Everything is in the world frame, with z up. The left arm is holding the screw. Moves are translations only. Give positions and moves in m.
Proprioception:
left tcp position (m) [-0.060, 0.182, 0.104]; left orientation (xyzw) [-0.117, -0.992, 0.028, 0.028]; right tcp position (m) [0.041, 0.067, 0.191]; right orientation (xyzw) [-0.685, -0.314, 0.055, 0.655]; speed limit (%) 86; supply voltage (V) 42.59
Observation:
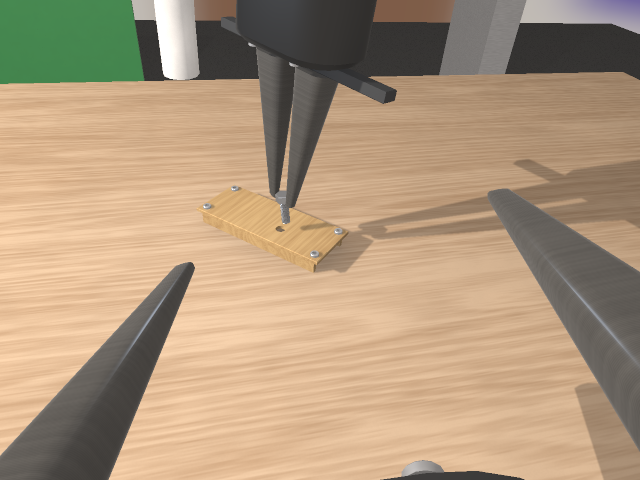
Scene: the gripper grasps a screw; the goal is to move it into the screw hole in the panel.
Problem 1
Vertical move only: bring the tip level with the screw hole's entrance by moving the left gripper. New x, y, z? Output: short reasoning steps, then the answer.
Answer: Now at [-0.060, 0.182, 0.104]
Move by [0.000, 0.000, -0.008]
x: -0.060 + 0.000 = -0.060
y: 0.182 + 0.000 = 0.182
z: 0.104 - 0.008 = 0.096
Answer: [-0.060, 0.182, 0.096]

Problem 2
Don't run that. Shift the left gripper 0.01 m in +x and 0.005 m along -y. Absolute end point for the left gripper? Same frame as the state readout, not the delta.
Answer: [-0.050, 0.177, 0.104]

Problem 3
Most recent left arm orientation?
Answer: [-0.117, -0.992, 0.028, 0.028]
